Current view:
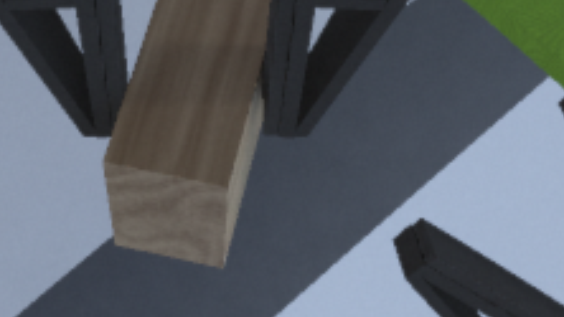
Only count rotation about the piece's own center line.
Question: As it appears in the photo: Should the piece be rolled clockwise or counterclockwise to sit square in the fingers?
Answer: counterclockwise
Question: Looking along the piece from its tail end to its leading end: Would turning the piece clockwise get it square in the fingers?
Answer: no
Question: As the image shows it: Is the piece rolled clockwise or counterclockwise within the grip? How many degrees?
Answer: clockwise, 13.9 degrees
